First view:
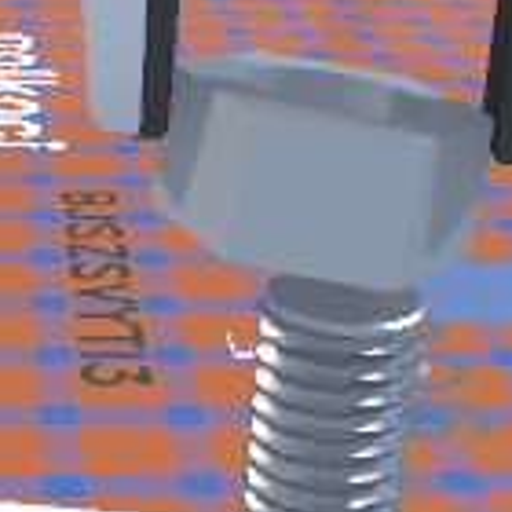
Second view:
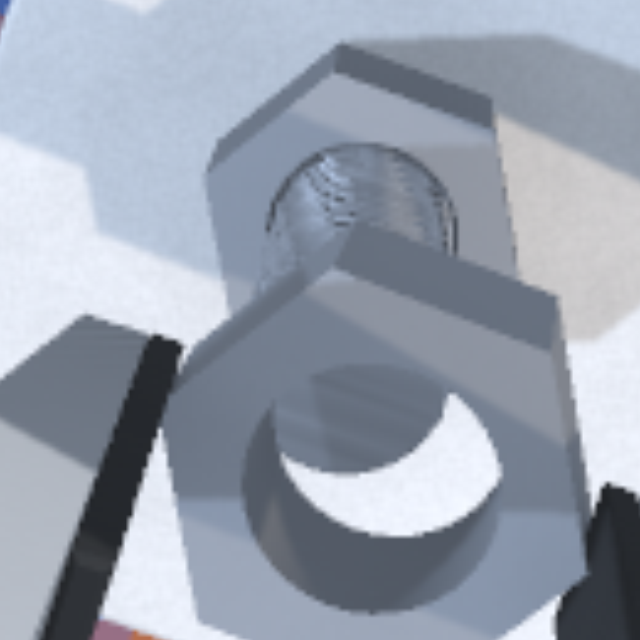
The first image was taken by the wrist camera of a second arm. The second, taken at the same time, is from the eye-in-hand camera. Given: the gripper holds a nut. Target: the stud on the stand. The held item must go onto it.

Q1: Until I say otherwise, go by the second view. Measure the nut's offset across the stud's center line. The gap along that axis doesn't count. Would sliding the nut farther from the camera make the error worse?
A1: Yes
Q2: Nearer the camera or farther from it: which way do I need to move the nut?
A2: Nearer the camera.
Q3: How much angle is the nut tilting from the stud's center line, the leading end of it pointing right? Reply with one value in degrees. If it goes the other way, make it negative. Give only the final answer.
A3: +5
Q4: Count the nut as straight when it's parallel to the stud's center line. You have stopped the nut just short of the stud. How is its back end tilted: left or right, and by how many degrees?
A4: Left, 5°
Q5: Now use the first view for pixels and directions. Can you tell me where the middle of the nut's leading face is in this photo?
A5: (308, 233)
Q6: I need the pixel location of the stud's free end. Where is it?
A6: (343, 295)
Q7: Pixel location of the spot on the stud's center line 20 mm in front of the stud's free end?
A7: (366, 86)
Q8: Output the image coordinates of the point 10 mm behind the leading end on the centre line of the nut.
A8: (328, 130)
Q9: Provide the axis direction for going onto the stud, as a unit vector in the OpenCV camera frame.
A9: [-0.09, 0.95, 0.29]
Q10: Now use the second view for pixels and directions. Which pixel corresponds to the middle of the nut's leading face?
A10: (392, 421)
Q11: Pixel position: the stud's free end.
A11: (344, 376)
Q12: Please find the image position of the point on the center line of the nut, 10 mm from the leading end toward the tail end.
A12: (377, 470)
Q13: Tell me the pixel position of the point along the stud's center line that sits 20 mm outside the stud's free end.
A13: (331, 481)
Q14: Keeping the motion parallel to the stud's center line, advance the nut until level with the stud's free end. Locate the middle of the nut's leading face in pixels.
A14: (394, 393)
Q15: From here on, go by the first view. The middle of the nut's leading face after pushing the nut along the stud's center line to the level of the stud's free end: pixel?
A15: (302, 291)
